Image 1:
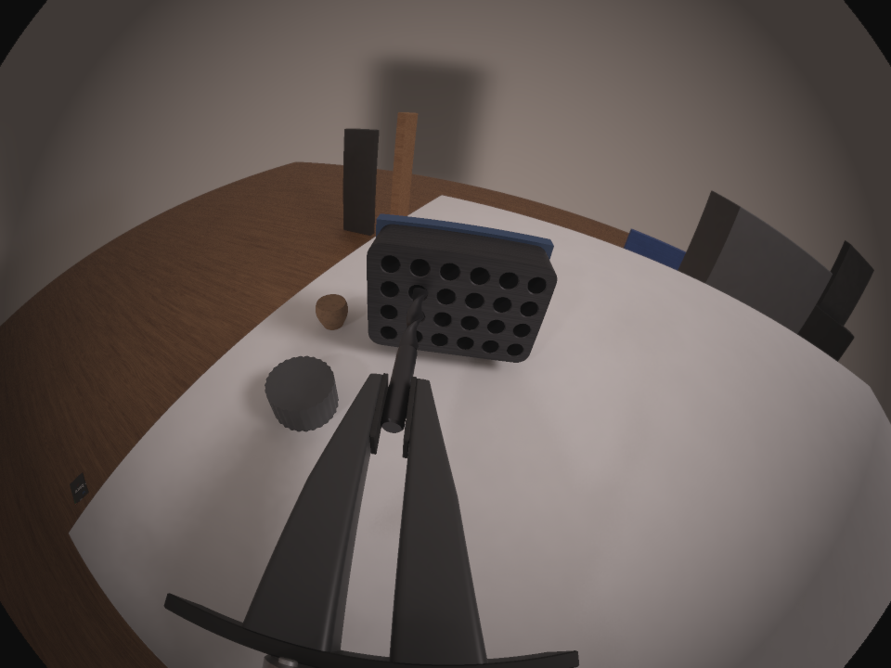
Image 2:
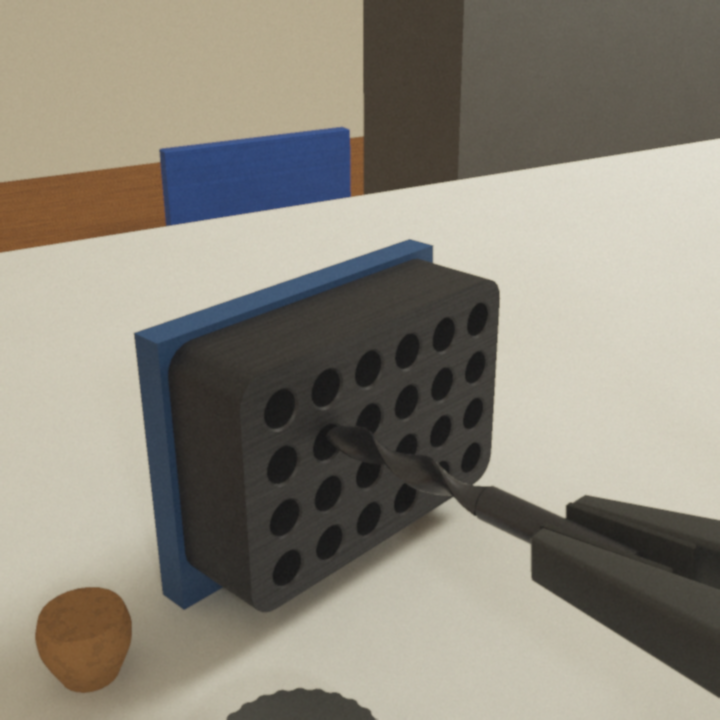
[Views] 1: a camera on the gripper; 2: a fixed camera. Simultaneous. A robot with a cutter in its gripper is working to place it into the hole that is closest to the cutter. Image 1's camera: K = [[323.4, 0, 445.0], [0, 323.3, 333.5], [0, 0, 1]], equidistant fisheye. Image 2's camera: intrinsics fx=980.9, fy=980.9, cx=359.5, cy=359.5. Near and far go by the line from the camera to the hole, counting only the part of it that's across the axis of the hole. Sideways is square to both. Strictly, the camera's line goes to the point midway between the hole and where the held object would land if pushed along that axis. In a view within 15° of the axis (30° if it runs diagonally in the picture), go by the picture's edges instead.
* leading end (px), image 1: [421, 291]
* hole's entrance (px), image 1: [417, 293]
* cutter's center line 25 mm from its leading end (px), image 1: [416, 311]
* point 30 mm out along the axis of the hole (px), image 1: [411, 318]
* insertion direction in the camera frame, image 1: [0.06, -0.64, 0.77]
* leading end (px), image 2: [337, 432]
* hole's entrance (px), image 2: [328, 443]
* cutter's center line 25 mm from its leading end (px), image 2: [392, 458]
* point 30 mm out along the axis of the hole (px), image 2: [394, 474]
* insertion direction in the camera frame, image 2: [-0.72, -0.28, 0.63]
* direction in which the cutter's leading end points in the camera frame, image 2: [-0.72, -0.28, 0.63]
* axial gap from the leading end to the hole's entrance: 1.8 mm
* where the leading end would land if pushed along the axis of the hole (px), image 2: [333, 431]
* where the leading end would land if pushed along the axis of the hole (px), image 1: [421, 289]
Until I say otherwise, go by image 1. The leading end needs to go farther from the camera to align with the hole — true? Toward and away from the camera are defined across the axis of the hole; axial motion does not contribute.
yes
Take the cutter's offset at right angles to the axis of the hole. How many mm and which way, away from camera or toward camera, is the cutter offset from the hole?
3.9 mm toward the camera.
